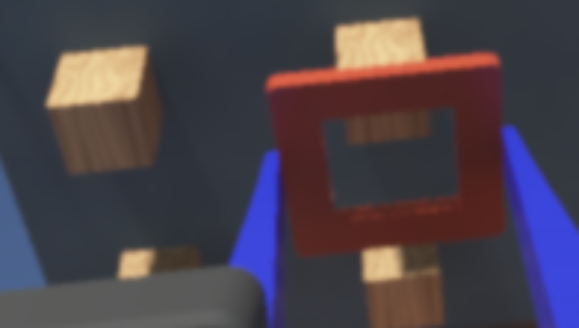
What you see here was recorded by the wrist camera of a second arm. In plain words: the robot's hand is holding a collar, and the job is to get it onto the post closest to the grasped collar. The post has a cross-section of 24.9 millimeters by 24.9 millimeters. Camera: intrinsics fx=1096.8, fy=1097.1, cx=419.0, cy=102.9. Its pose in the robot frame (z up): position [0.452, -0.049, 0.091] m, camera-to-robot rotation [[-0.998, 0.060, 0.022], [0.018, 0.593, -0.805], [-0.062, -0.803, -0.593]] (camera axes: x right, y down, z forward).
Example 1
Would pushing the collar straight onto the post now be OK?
Yes. It's lined up and straight, so slide it straight on.
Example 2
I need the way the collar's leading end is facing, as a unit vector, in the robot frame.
[0.07, -1.00, 0.00]
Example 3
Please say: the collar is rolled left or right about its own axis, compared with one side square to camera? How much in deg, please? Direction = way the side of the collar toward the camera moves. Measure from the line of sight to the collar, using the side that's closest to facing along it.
right, 1 degree
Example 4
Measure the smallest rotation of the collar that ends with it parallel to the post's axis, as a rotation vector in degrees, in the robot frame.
[0, 0, 0]
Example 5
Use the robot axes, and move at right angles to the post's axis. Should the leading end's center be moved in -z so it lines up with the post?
yes
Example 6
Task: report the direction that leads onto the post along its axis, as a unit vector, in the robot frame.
[0.07, -1.00, 0.00]
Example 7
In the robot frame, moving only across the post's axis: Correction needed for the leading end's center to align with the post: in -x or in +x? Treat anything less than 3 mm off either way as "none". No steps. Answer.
none
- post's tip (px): (386,106)
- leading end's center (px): (391,154)
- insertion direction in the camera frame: [-0.09, -0.59, 0.80]
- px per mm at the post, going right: 3.4
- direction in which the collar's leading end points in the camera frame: [-0.09, -0.59, 0.81]
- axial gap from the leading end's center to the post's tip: 25 mm
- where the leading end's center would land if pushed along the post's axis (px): (385,99)
